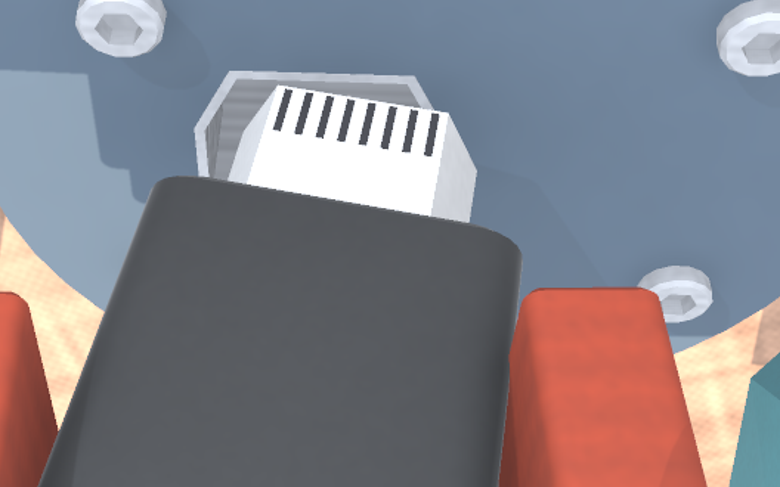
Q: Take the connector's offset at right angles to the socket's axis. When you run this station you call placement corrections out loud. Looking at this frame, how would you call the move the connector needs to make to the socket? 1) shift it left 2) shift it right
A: 1
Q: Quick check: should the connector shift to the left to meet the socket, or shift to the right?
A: It should shift to the left.
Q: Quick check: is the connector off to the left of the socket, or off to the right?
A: It's off to the right.
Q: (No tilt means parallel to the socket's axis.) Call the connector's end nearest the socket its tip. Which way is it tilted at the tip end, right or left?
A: right
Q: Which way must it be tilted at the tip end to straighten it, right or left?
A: left
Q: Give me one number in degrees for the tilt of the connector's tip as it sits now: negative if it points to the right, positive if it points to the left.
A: -9°
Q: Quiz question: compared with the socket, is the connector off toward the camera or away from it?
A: Toward it
